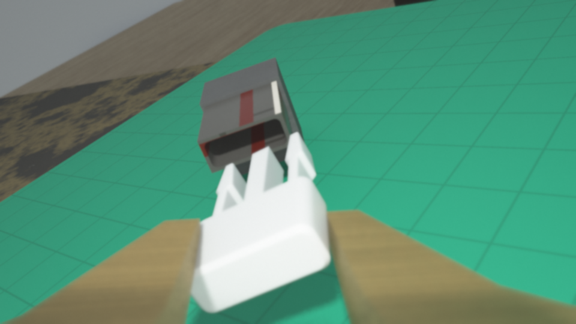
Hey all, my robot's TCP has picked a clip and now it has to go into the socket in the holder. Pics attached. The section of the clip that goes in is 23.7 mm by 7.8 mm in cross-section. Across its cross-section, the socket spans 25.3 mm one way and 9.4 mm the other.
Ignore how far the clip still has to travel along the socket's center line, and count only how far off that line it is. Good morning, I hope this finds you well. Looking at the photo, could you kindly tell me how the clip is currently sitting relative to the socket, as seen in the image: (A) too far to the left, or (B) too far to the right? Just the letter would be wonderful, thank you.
B
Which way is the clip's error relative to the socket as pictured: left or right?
Right
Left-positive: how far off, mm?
-6 mm
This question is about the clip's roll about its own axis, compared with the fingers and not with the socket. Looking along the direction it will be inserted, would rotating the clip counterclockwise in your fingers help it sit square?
No
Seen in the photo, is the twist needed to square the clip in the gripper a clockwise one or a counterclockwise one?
It's a clockwise twist.
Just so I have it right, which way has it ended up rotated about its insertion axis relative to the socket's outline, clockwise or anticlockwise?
Anticlockwise
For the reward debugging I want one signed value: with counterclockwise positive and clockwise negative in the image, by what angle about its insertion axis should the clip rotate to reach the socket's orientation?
-9°
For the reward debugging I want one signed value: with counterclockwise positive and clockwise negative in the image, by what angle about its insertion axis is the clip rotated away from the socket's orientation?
9°
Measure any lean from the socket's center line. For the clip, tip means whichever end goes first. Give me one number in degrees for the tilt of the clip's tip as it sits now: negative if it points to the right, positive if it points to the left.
-5°
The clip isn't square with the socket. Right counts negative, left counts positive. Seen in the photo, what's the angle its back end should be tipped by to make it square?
-5°
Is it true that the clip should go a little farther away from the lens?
Yes
